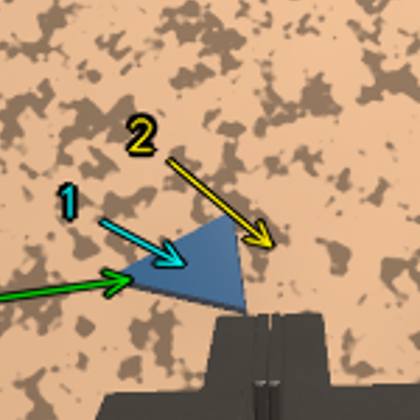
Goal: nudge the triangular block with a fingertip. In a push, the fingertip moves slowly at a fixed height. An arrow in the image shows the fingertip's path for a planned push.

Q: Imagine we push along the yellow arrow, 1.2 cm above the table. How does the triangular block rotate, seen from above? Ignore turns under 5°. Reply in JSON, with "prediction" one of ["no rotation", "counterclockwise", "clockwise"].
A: {"prediction": "clockwise"}
